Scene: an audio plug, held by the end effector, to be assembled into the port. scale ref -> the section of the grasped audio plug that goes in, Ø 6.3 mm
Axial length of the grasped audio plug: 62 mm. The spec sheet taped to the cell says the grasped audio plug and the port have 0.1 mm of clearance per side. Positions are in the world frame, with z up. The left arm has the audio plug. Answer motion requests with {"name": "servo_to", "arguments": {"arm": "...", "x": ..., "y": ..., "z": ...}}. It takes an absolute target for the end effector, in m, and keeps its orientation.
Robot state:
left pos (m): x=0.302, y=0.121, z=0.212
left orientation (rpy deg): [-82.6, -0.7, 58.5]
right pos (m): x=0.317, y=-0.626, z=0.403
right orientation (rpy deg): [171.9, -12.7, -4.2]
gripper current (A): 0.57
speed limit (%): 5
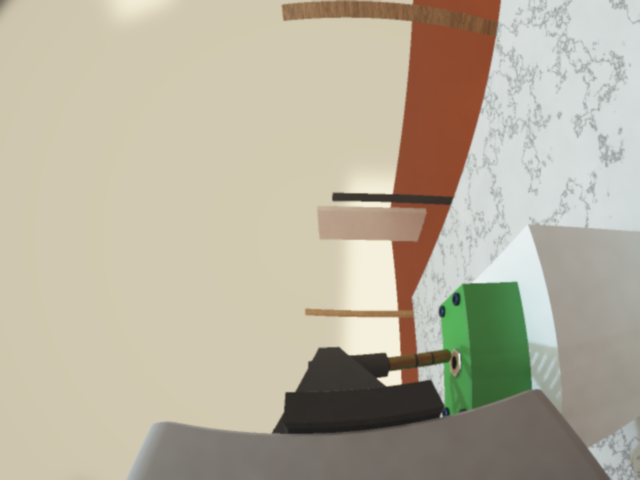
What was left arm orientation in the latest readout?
[-82.6, -0.7, 58.5]
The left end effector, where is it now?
x=0.302, y=0.121, z=0.212
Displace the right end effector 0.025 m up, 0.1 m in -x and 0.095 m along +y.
{"name": "servo_to", "arguments": {"arm": "right", "x": 0.217, "y": -0.531, "z": 0.428}}
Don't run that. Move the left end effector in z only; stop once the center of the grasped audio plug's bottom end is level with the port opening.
{"name": "servo_to", "arguments": {"arm": "left", "x": 0.302, "y": 0.121, "z": 0.209}}
